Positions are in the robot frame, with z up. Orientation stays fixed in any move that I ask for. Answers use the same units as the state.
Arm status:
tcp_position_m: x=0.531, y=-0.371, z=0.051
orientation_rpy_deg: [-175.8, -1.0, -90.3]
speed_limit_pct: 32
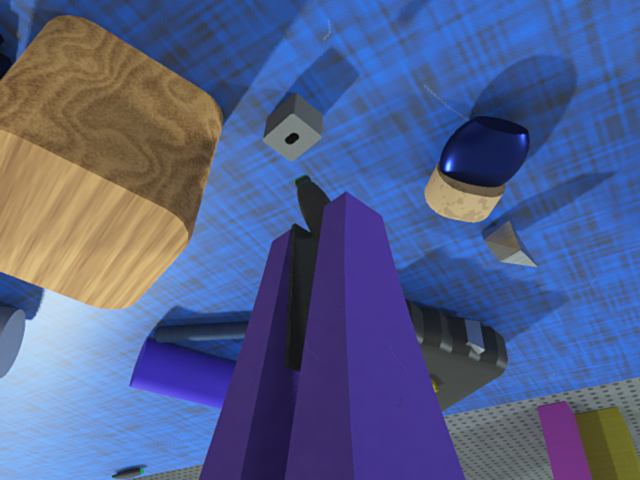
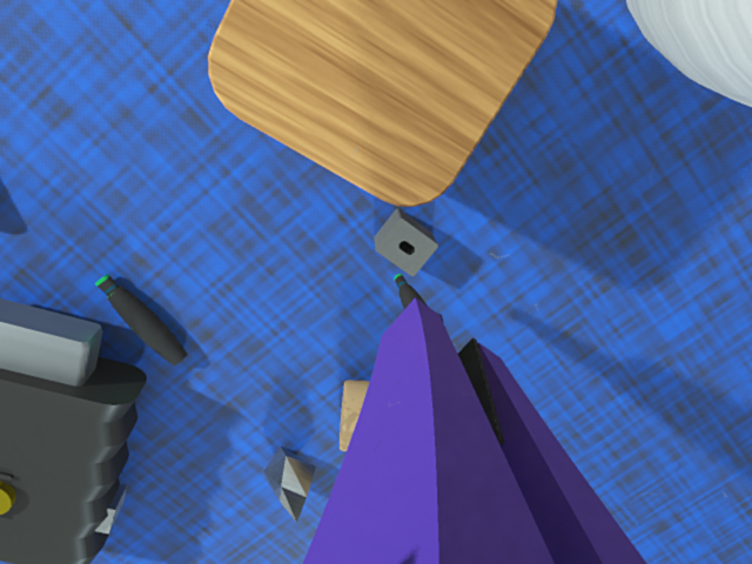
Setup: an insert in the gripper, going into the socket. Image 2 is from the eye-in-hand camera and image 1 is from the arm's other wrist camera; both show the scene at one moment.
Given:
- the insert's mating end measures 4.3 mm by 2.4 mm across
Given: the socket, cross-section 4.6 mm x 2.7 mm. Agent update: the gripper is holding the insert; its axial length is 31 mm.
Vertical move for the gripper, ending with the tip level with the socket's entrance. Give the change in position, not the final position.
x=0.000, y=0.000, z=-0.013
